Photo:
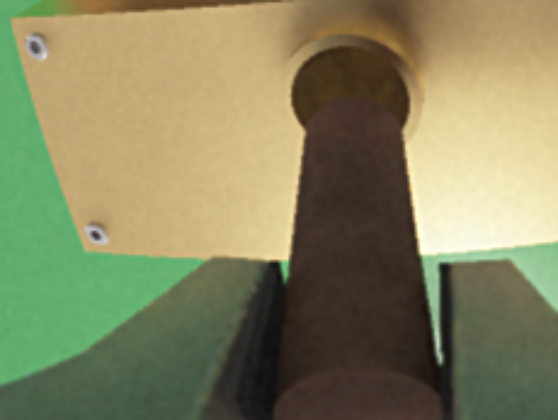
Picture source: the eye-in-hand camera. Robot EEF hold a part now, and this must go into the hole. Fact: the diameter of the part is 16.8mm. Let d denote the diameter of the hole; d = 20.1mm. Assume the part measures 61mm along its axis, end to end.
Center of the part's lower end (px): x=354, y=142
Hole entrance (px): x=349, y=101
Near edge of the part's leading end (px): x=367, y=99
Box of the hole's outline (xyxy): [290, 46, 410, 153]
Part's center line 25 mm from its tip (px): x=355, y=226
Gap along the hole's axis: 1 mm
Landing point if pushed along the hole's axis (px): x=355, y=138

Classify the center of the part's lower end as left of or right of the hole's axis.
Right

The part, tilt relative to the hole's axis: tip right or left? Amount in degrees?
Left, 8 degrees

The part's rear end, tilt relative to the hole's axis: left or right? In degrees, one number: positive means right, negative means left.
8

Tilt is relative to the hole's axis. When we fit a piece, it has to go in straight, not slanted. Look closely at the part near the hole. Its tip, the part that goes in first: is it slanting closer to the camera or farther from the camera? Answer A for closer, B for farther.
B

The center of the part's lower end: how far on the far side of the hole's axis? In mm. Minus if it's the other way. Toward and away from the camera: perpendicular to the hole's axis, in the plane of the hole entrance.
6

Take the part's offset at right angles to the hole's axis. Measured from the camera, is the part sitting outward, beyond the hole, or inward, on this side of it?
Outward
